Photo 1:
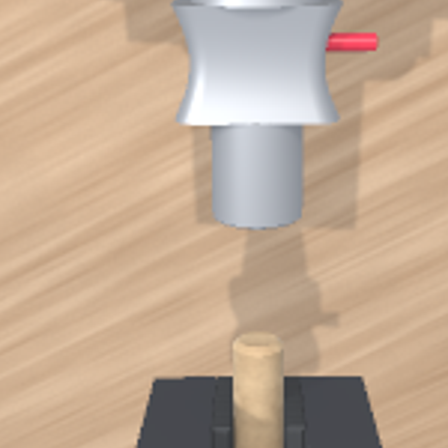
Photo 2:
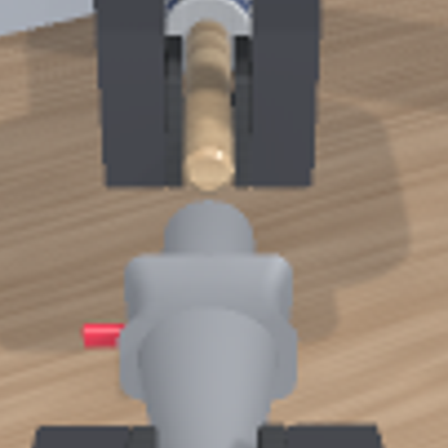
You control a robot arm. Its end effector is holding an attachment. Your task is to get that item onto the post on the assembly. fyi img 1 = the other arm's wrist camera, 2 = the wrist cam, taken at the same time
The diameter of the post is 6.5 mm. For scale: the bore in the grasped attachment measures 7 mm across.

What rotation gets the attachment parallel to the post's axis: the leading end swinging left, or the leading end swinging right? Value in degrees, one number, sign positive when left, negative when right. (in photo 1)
0
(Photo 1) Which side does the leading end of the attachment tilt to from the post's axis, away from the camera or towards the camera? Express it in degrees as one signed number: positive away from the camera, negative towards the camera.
0
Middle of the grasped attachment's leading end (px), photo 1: (257, 216)
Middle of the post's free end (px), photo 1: (258, 338)
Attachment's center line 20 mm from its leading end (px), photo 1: (257, 45)
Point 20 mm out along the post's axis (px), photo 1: (256, 184)
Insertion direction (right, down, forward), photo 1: [0.01, 0.93, 0.37]
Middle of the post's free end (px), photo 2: (208, 173)
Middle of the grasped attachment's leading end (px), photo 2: (208, 238)
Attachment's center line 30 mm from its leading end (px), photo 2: (208, 390)
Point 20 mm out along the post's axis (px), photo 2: (209, 255)
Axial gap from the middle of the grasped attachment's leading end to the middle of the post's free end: 16.2 mm
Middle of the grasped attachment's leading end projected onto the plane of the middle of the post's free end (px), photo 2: (208, 173)
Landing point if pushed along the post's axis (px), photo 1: (258, 339)
